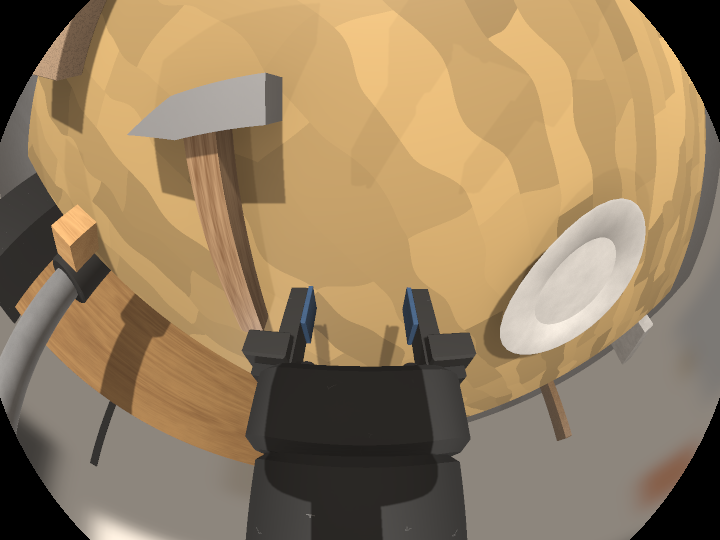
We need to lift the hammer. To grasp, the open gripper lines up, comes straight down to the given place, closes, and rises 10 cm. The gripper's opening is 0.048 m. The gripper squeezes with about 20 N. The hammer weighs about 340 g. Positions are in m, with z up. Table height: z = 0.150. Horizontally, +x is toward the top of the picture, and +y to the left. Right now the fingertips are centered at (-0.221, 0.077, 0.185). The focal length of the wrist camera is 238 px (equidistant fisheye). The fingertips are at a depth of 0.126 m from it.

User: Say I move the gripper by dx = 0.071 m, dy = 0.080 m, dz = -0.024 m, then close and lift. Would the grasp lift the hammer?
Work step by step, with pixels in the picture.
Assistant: Open fingertips: (178, 172) and (247, 158)
Their height above the table: 0.011 m
Way in: clear.
The fingers overlap it by 0.006 m from their tips.
Width at the pads: 0.021 m
Once gripped, the pads press on it head-on.
Weight: about 340 g
Center of mass: (209, 125), 0.022 m horizontally from the middle of where it's gripped
The pads can hold that.
Answer: Yes.

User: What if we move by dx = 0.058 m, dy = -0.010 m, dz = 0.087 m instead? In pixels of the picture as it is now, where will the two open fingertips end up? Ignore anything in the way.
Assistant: (247, 456) and (566, 425)

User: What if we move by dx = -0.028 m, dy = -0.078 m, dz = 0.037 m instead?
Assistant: (456, 379) and (523, 368)
